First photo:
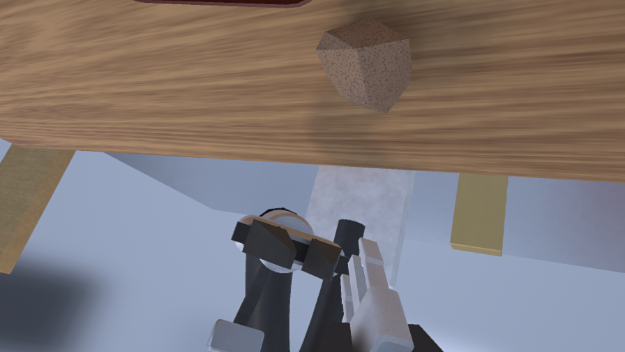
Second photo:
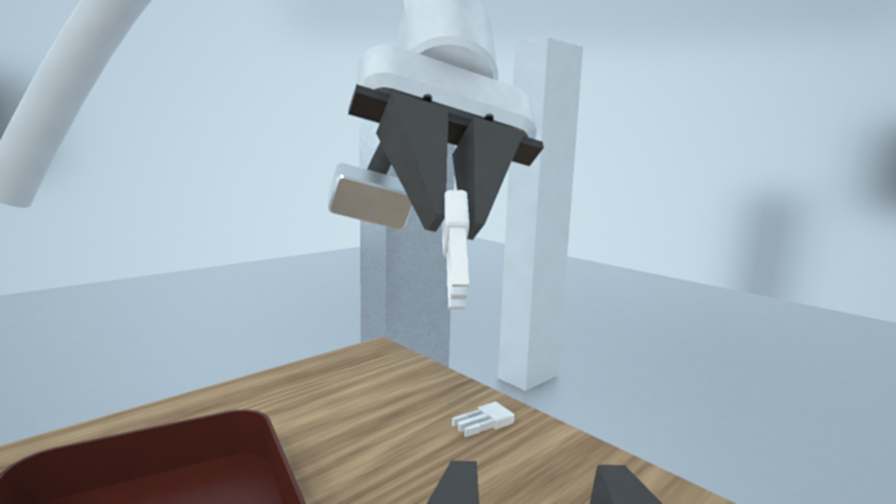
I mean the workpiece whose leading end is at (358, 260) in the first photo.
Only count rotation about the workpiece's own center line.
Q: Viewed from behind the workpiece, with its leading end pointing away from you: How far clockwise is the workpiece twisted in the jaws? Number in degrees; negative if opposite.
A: 18.8
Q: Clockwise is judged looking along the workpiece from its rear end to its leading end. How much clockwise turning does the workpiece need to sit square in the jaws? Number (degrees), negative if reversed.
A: -18.8
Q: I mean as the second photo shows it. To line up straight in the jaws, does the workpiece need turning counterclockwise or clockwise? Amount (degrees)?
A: Clockwise, 18.8 degrees
